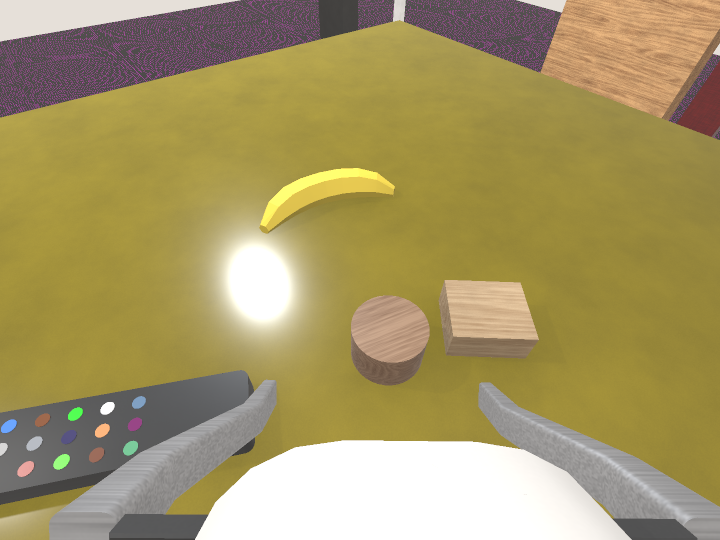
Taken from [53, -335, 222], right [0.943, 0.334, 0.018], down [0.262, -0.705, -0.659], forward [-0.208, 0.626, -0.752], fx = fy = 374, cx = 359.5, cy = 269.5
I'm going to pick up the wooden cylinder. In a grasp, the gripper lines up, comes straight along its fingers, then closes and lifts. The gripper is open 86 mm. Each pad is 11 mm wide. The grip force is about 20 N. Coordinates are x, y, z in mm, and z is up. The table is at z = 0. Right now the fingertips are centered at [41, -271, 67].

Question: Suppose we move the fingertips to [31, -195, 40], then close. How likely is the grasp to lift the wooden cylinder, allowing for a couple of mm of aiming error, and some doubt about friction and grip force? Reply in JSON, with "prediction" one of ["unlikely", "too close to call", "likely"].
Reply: {"prediction": "unlikely"}

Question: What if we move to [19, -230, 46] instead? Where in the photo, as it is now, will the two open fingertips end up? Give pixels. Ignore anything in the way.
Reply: [281, 328] and [437, 330]

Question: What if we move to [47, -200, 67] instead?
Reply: [349, 277] and [508, 279]
